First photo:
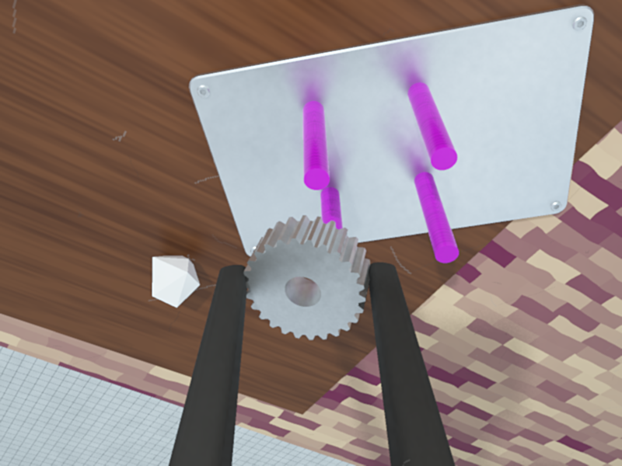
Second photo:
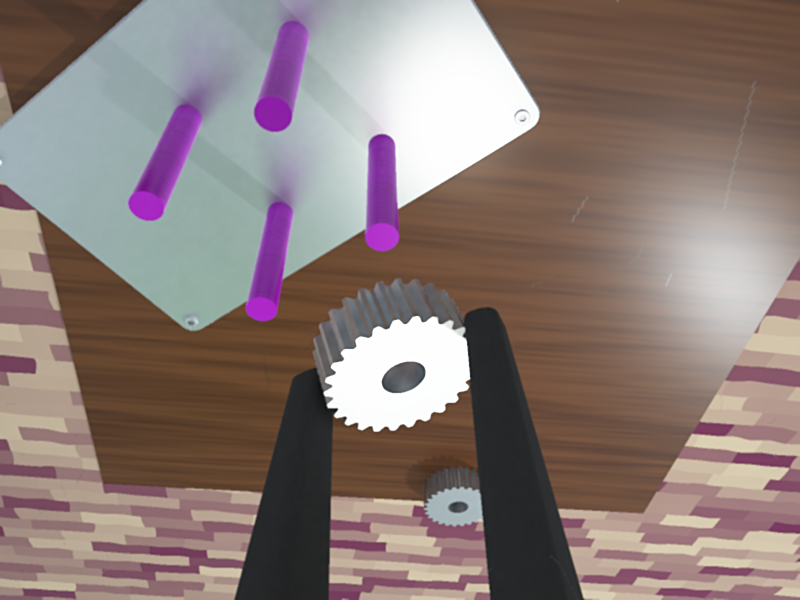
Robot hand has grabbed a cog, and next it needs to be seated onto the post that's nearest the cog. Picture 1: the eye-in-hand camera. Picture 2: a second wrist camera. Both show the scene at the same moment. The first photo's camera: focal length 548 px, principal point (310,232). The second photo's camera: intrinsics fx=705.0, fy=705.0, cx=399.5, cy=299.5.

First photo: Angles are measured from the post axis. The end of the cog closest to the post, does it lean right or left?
It leans right.

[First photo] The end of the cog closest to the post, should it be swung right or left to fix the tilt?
It should be swung left.

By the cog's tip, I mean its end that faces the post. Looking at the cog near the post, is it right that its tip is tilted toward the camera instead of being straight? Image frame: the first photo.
No

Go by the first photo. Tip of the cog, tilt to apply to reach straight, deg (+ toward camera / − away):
8.4°

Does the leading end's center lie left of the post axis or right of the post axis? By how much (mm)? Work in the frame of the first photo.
left, 2.1 mm

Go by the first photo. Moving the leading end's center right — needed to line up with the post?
yes
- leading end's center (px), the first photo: (312,266)
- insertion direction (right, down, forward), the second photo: [-0.02, -0.65, 0.76]

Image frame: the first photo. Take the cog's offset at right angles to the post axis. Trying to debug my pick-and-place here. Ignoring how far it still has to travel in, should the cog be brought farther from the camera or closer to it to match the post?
Closer

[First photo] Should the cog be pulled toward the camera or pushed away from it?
pulled
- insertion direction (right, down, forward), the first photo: [-0.02, -0.64, 0.77]
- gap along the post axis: 39.4 mm
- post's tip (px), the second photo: (382,237)
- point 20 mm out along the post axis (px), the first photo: (318,217)
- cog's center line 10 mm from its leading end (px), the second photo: (401,372)
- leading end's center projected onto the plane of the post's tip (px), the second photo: (386,229)
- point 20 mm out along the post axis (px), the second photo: (382,287)
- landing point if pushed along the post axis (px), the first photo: (310,183)
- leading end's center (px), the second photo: (387,338)
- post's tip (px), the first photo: (316,179)
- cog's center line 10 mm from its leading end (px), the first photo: (304,288)
